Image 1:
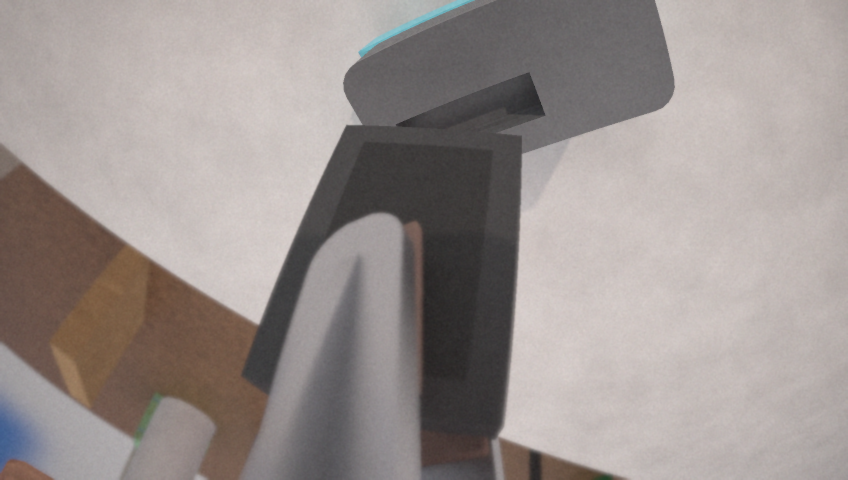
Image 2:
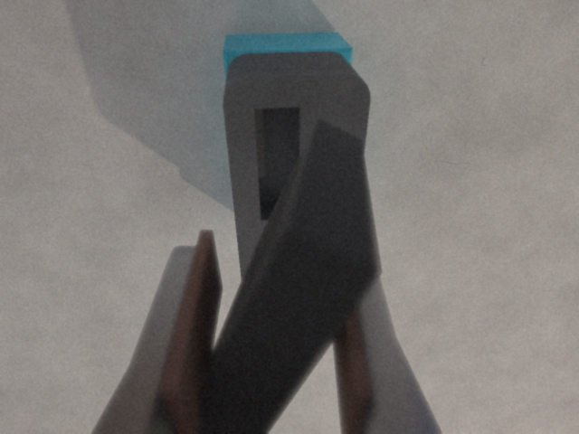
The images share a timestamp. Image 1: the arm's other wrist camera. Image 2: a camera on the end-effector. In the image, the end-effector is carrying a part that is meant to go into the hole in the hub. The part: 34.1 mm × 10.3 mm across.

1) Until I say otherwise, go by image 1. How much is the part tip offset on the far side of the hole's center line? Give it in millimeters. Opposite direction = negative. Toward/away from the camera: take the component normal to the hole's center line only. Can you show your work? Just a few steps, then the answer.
Image 1: tip at (432, 148), hole at (469, 118)
Image 2: tip at (305, 194), hole at (278, 168)
Let g be the gap along the axis, d the offset away from image 1's camera, and s the offset to the right in image 1
s ≈ -7.0 mm
In image 1 it looks 6.4 mm out along the axis: 0.36 g + 0.93 d + 0.09 s = 6.4
In image 2 it looks 6.7 mm out along the axis: 0.48 g - 0.54 d + 0.69 s = 6.7
Solving: g = 22.7 mm, d = -1.2 mm
Final answer: -1.2

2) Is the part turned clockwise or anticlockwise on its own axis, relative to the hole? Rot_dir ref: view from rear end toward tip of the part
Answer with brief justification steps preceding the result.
Across its tip, its midline runs from (351, 144) to (519, 156)
Matched to the hole, that would run from (364, 169) to (514, 126)
So it's rolled about 25° clockwise
Final answer: Clockwise

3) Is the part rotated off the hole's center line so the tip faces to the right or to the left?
Right

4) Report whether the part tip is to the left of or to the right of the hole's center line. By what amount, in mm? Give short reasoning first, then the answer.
Tip at (432, 148), hole at (469, 118)
Gap along the axis ≈ 22.7 mm
Pushed straight in, it lands at (442, 109)
Its miss has a component of 28.6 px to the left
Scale that way ≈ 4.07 px/mm
Offset = 28.6 / 4.07 = 7.0 mm
Final answer: Left, 7.0 mm

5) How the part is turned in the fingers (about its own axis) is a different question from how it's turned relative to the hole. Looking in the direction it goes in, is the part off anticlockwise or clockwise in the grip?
clockwise

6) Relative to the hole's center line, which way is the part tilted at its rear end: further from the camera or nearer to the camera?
Further
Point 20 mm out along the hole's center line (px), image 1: (467, 154)
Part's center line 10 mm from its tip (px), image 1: (423, 184)
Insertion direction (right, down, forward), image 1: [0.12, -0.62, 0.78]
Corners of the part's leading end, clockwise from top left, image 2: (318, 118), (361, 139), (294, 258), (257, 241)
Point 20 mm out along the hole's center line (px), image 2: (284, 207)
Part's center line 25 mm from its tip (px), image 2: (292, 248)
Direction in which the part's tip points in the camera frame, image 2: [0.13, -0.43, 0.89]
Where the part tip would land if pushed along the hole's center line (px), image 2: (295, 151)
